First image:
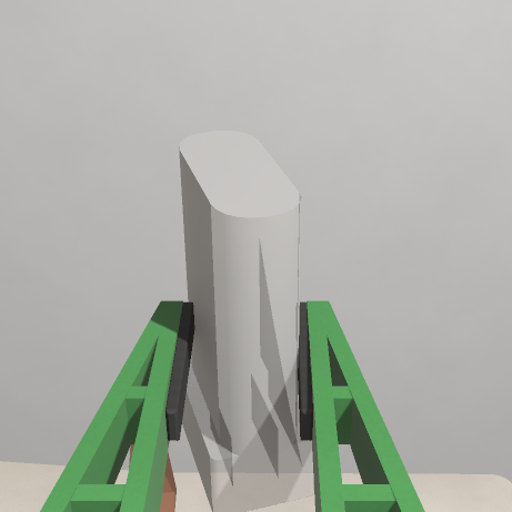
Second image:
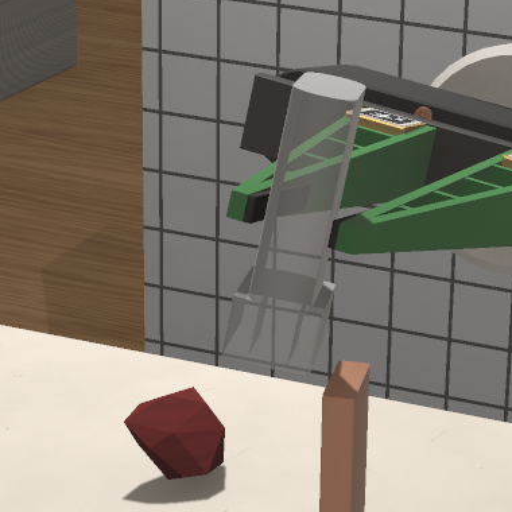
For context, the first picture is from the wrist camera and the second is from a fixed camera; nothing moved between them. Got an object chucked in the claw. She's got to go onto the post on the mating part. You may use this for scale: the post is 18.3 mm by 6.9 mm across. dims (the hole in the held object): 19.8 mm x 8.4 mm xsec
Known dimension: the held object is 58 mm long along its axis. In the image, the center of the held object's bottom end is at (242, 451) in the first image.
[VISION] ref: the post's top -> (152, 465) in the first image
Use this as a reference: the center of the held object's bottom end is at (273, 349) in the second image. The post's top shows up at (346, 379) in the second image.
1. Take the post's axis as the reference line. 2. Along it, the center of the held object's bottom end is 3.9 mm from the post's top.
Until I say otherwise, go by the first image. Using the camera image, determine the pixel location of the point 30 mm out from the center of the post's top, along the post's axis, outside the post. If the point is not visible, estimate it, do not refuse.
(163, 318)
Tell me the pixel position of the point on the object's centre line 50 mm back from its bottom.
(237, 216)
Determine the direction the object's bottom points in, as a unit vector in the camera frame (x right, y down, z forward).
[0.00, 0.86, 0.50]
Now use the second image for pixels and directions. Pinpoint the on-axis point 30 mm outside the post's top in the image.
(350, 247)
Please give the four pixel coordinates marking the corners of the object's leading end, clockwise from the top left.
(240, 323), (323, 341), (308, 378), (219, 358)
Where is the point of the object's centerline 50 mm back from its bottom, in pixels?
(322, 123)
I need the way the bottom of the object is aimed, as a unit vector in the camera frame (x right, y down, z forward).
[-0.23, 0.96, 0.18]
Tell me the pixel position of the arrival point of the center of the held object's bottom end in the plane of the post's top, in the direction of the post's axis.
(273, 366)
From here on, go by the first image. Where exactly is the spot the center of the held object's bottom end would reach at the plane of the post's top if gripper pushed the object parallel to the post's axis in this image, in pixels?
(240, 469)
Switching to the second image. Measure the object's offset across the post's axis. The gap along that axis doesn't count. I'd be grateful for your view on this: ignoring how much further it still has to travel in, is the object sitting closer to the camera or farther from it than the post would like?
farther
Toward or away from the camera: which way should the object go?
Toward the camera
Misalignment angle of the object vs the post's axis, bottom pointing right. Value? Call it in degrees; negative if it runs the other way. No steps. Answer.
-11
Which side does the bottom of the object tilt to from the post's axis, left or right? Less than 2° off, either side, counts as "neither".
Left
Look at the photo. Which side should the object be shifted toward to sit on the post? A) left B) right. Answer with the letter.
B
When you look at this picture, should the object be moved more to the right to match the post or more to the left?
right
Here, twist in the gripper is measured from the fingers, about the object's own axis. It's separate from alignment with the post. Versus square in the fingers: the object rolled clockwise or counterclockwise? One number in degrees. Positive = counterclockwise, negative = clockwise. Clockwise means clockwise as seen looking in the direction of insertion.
+18
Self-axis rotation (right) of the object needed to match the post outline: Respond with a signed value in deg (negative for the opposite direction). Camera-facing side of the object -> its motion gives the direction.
-5
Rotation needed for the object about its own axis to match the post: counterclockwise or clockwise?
Clockwise
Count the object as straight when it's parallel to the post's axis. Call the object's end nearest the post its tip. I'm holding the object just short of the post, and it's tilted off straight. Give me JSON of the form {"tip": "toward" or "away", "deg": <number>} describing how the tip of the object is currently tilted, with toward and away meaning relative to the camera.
{"tip": "toward", "deg": 8}
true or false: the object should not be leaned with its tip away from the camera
false
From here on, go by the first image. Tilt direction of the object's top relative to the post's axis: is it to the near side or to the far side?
Near side
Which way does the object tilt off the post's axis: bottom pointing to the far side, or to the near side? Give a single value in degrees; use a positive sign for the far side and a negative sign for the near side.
+12
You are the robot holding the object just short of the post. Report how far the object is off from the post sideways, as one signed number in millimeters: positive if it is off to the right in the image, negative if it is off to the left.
+16.7 mm
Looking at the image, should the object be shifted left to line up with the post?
Yes
